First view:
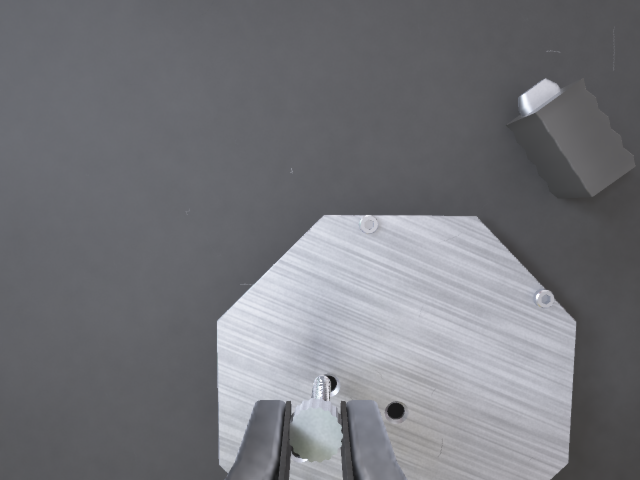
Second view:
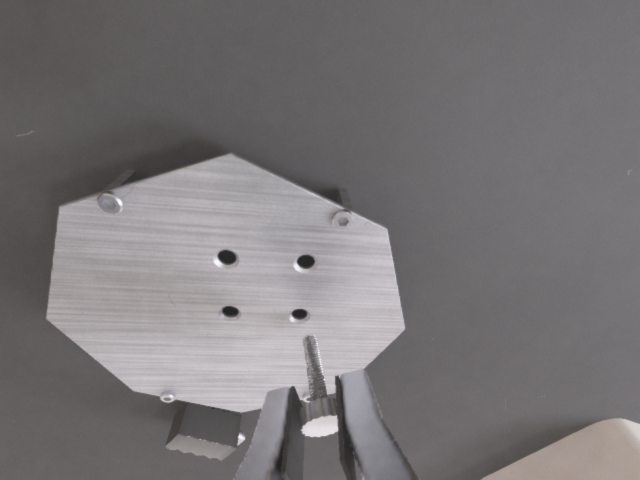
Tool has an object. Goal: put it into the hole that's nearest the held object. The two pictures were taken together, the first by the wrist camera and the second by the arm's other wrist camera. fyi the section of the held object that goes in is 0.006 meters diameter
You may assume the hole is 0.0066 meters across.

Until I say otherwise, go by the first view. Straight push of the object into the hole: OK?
Not yet. Swing the object's tail end 5 degrees right and 4 degrees farther from the camera, pivoting on its tip. Move the object 2 mm right and 5 mm farther from the camera. Then slide it straight in.
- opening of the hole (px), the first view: (328, 385)
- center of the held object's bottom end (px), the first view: (322, 383)
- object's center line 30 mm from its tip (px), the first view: (315, 430)
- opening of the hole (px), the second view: (299, 316)
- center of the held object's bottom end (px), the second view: (309, 338)
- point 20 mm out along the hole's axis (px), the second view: (299, 359)
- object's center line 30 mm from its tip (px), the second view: (322, 419)
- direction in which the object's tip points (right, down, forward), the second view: [-0.17, -0.60, 0.78]
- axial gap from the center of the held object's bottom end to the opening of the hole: 8 mm
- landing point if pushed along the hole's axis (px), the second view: (308, 322)
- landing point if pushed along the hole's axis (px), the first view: (321, 372)
